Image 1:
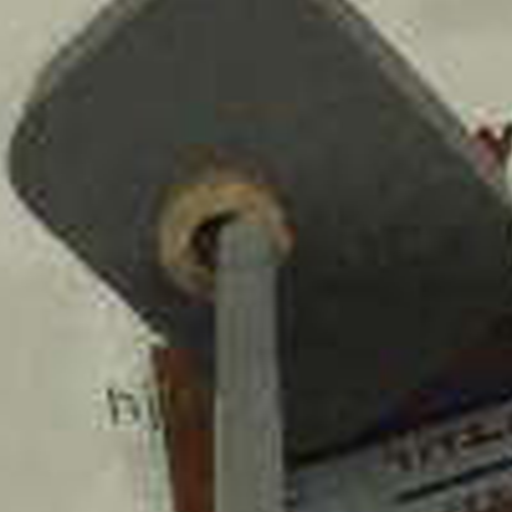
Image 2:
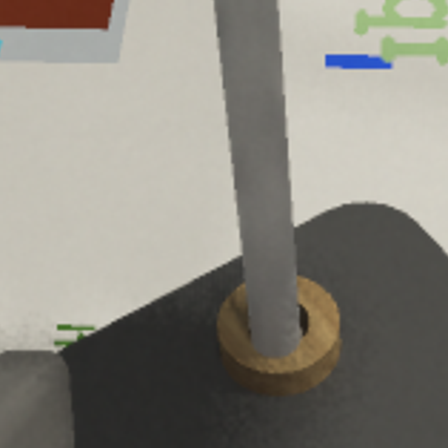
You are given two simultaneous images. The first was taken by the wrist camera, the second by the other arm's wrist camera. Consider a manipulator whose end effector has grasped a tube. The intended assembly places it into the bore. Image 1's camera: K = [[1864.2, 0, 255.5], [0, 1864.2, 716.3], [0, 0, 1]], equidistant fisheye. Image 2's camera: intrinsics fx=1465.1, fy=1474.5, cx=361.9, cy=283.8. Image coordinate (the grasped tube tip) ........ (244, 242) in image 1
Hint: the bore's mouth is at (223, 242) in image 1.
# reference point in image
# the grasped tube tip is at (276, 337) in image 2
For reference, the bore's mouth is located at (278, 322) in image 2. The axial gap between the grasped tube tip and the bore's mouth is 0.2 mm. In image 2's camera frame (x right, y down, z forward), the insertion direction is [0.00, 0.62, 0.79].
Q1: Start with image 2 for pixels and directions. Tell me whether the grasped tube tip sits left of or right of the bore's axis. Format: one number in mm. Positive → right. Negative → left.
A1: -0.5
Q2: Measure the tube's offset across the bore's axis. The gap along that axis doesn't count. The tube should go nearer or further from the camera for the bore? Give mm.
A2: Further, 2.7 mm.
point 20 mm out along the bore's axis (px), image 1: (220, 301)
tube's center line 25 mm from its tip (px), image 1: (246, 318)
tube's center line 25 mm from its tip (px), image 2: (265, 215)
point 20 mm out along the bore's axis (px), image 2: (271, 225)
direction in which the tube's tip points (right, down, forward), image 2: [0.01, 0.61, 0.79]
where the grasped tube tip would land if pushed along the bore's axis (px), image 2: (276, 338)
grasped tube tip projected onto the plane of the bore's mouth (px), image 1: (244, 241)
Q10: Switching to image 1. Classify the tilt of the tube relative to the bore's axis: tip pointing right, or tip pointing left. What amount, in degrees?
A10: 0.7° left
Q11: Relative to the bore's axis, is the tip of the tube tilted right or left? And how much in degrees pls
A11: 0.7° left
